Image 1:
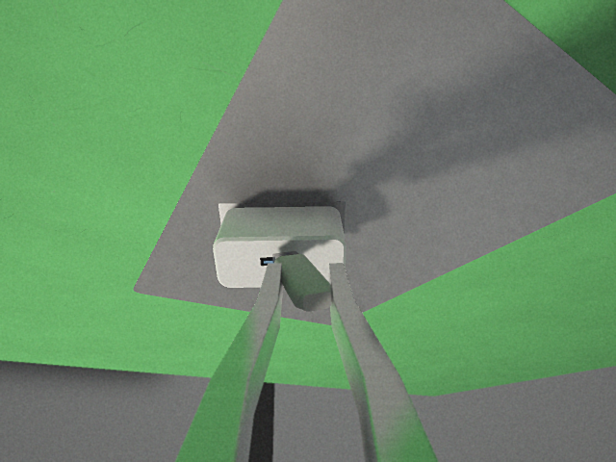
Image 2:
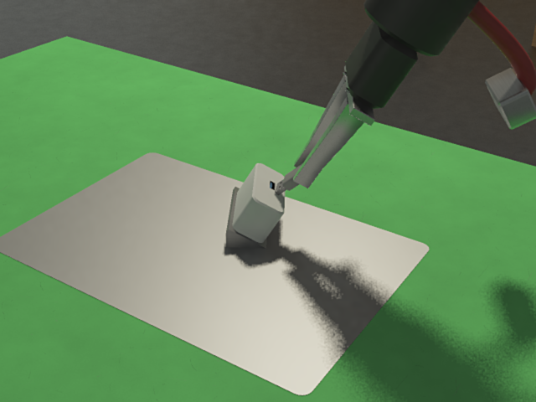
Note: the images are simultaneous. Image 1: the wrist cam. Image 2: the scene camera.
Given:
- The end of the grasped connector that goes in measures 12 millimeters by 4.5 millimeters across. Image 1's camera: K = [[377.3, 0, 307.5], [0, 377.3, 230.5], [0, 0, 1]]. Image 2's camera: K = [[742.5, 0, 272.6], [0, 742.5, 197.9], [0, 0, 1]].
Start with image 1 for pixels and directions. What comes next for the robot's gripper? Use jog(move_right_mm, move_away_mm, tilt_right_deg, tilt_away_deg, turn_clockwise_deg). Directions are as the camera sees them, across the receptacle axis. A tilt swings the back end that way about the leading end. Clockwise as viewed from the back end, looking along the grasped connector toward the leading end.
jog(-5.6, 5.0, -14, 16, -1)
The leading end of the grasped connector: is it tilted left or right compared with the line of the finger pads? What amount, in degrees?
Left, 16°
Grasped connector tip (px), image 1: [284, 256]
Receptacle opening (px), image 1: [272, 261]
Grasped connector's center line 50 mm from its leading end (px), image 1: [315, 298]
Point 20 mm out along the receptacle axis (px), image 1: [270, 285]
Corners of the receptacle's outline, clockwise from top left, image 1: [259, 257], [285, 256], [285, 265], [260, 265]
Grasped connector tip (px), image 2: [277, 189]
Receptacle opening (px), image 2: [272, 185]
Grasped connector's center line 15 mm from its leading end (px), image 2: [289, 181]
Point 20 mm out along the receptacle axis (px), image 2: [284, 167]
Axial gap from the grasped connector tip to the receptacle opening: 2.1 mm
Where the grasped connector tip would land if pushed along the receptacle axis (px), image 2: [276, 191]
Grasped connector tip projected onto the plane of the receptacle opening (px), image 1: [284, 254]
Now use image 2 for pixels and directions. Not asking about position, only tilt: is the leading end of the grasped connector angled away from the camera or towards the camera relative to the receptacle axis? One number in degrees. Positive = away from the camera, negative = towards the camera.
12
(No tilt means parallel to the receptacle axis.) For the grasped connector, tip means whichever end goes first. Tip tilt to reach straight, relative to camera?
12° toward the camera.
